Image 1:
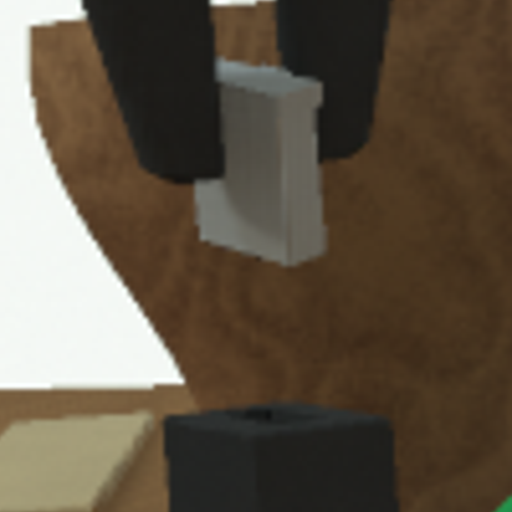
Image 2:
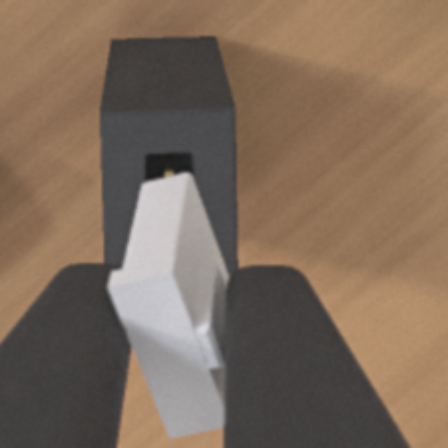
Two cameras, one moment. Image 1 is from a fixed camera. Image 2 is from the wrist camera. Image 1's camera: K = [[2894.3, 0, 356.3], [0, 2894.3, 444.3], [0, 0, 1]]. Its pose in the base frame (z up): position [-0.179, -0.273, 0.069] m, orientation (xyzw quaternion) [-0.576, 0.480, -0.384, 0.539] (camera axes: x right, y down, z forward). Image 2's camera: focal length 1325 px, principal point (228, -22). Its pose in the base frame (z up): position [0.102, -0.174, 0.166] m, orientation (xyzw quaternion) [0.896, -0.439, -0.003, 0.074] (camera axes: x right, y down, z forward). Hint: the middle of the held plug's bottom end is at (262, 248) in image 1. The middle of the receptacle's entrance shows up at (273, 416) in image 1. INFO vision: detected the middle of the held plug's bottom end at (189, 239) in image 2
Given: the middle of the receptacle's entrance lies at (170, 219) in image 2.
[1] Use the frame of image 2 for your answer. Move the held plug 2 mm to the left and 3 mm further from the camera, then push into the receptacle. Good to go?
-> Not yet. Swing the held plug's back end 7.6° to the right and 14.0° nearer to the camera, pivoting on its leading end. Roll it 16.4° clockwise, as seen from its back end. Then make that move, and slide it straight in.
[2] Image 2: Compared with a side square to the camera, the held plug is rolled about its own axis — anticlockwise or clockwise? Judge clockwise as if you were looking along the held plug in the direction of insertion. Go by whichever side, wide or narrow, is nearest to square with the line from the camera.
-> Anticlockwise
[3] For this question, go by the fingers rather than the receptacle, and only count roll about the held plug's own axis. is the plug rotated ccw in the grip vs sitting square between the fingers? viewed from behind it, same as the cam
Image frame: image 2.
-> yes
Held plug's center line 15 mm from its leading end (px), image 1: (247, 88)
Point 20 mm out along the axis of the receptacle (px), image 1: (256, 194)
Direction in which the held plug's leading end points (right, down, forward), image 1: [0.08, 0.92, 0.39]
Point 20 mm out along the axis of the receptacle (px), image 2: (174, 294)
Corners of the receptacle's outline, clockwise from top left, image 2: (143, 153), (194, 151), (196, 283), (147, 285)
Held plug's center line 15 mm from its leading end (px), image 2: (172, 348)
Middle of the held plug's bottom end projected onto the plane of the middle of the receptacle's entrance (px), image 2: (184, 188)
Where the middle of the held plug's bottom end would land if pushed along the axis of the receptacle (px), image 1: (275, 412)
